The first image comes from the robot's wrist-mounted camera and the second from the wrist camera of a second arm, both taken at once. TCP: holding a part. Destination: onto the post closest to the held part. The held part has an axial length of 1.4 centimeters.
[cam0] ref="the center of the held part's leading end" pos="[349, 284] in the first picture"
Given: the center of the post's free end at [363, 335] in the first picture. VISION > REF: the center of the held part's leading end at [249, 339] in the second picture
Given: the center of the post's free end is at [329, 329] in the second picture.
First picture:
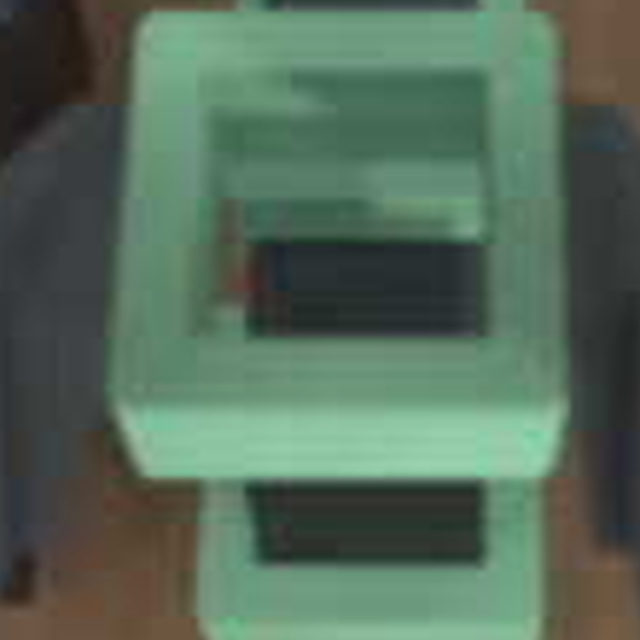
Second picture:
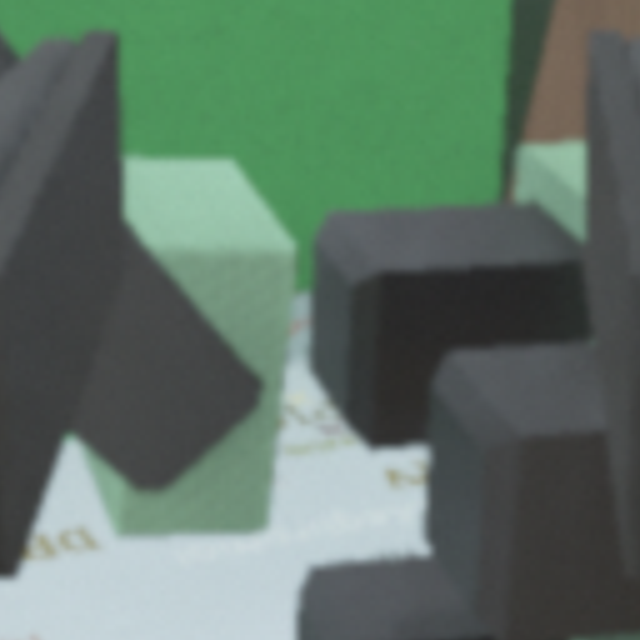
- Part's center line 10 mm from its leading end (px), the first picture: [344, 225]
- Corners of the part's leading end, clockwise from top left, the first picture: [163, 108], [542, 109], [553, 479], [135, 478]
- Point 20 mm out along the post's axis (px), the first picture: [354, 205]
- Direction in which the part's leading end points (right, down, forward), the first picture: [-0.01, 0.49, 0.87]
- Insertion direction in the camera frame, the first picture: [0.00, 0.54, 0.84]
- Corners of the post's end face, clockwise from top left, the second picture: [313, 237], [352, 285], [344, 425], [307, 370]
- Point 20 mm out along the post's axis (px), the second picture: [124, 342]
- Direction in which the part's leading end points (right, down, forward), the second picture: [0.94, 0.05, 0.32]
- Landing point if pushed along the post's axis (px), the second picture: [331, 334]
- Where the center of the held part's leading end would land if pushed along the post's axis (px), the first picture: [352, 333]

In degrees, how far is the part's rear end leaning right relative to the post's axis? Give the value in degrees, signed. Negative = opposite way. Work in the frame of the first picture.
0

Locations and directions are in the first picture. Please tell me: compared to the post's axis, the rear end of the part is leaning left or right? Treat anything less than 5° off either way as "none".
none

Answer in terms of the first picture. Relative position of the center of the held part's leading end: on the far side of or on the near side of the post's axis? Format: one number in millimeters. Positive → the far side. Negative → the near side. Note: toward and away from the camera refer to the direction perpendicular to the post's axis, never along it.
+0.3
